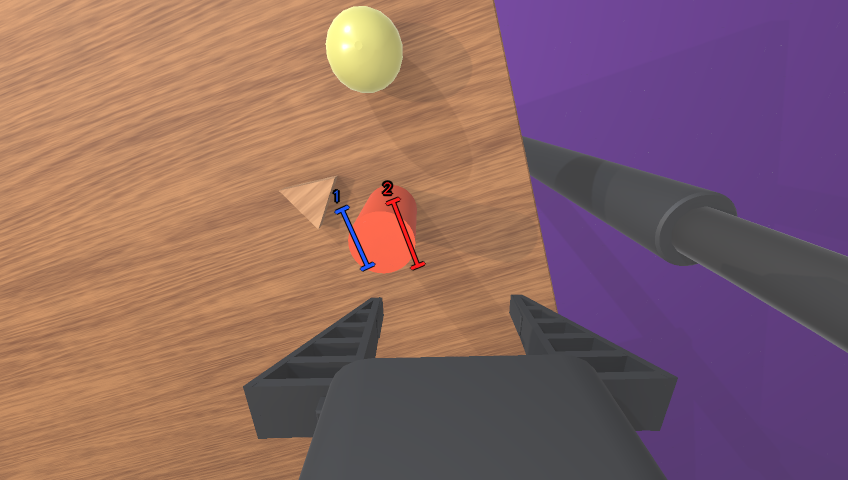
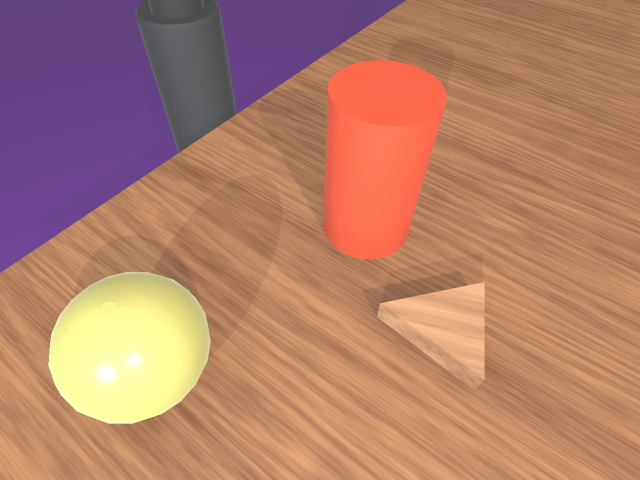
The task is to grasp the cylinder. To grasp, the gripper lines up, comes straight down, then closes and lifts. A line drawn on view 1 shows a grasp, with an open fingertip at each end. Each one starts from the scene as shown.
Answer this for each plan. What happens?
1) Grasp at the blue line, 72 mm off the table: It slips out as the fingers close.
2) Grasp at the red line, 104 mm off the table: The fingers miss it, and close on air.
